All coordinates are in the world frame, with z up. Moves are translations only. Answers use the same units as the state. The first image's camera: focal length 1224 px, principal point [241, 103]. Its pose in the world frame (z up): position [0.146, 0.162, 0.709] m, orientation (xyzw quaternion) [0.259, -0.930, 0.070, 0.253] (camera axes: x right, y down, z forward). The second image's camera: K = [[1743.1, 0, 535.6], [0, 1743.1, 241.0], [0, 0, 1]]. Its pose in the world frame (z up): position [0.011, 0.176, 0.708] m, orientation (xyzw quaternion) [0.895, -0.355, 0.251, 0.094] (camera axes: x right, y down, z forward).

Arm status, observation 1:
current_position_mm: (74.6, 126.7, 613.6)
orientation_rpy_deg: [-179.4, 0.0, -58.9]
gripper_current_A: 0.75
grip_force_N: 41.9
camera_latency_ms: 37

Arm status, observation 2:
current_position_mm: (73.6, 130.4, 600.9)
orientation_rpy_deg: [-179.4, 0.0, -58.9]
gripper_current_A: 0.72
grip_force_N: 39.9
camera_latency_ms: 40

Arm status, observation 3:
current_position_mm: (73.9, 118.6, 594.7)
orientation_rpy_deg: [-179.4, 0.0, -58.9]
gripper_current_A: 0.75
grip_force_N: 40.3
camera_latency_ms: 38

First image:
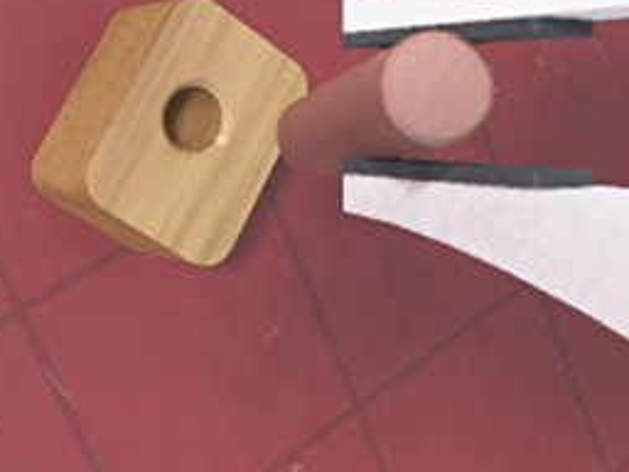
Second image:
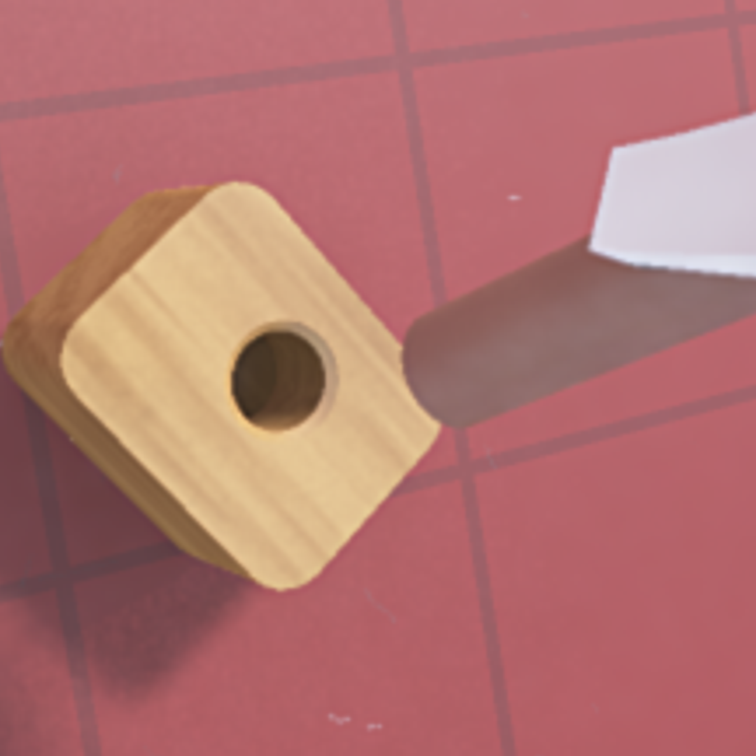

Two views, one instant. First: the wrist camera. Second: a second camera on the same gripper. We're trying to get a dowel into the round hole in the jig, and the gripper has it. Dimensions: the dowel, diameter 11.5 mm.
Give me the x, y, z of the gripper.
(73.9, 118.6, 594.7)
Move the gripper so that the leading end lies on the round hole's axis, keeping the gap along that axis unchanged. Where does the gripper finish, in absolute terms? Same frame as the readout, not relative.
(72.2, 115.4, 594.7)
